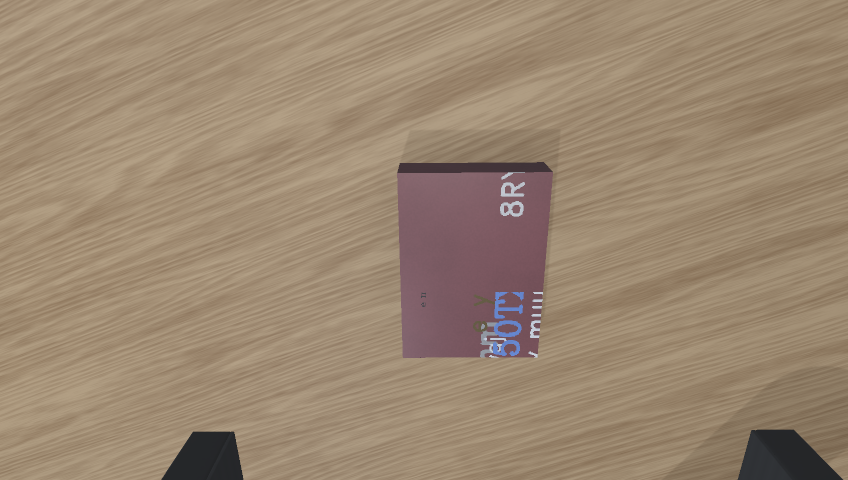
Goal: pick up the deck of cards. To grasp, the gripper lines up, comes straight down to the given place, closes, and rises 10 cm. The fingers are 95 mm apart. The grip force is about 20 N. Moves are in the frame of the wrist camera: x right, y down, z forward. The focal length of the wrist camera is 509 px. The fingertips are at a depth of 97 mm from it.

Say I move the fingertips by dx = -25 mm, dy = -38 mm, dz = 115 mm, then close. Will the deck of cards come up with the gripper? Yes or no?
No

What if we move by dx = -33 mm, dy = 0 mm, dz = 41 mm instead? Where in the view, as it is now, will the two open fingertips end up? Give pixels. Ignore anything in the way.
[174, 394] and [525, 393]

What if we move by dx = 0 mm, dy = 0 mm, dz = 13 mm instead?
[262, 433] and [703, 432]

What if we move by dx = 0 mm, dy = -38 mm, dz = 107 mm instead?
[336, 250] and [574, 247]

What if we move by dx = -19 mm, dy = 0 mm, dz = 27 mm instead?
[202, 412] and [593, 410]

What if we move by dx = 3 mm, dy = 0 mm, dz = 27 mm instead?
[290, 412] and [683, 410]
